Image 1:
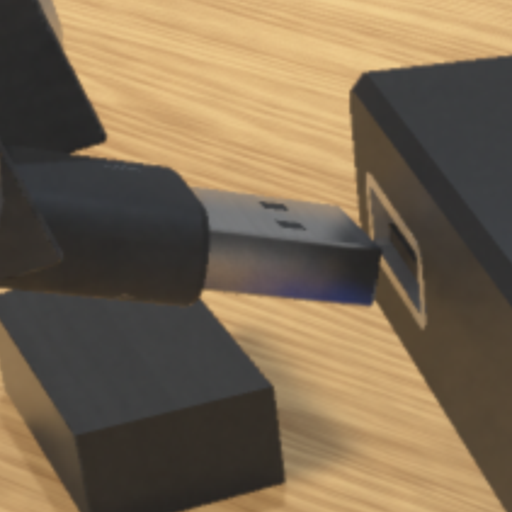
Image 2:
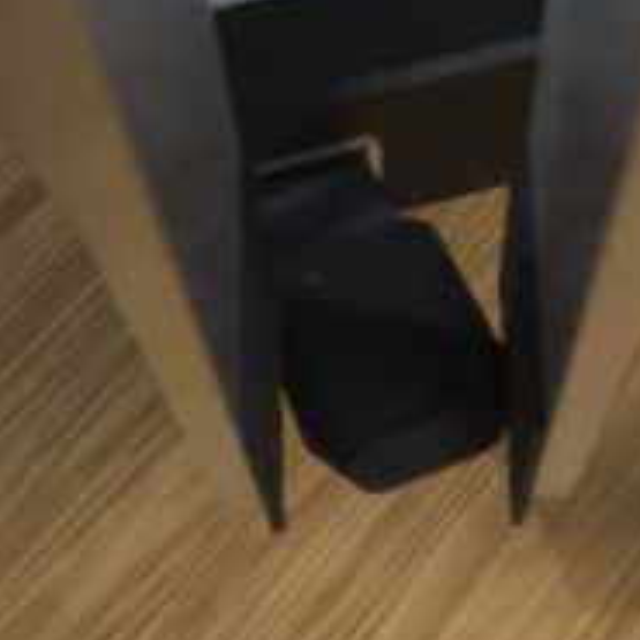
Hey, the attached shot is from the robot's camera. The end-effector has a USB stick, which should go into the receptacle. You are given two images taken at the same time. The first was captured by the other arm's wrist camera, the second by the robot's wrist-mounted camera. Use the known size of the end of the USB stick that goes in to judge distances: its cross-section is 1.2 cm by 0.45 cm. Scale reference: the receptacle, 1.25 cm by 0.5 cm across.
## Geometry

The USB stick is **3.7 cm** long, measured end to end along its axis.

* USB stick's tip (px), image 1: (357, 255)
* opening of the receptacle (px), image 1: (395, 249)
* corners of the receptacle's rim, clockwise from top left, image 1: (369, 183), (417, 254), (422, 317), (375, 244)
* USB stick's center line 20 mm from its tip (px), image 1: (61, 221)
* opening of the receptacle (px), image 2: (304, 180)
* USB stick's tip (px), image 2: (313, 201)
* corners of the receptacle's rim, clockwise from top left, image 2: (236, 179), (368, 144), (370, 181), (242, 215)
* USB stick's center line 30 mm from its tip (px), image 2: (403, 393)
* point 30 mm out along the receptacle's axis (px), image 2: (411, 432)
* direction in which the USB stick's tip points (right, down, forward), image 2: [-0.26, -0.71, 0.66]
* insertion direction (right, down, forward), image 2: [-0.32, -0.85, 0.42]
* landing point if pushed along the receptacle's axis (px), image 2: (304, 180)
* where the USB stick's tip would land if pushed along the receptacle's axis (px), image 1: (395, 249)
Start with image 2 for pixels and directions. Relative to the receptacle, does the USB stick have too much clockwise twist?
No.
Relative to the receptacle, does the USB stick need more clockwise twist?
Yes.
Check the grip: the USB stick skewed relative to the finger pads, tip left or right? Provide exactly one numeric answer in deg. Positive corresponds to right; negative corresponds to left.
-14
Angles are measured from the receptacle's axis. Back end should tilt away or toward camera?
away
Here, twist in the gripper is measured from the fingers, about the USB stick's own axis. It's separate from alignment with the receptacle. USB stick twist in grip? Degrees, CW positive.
-14°
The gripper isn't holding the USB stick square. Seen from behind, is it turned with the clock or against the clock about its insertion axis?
It's turned against the clock.
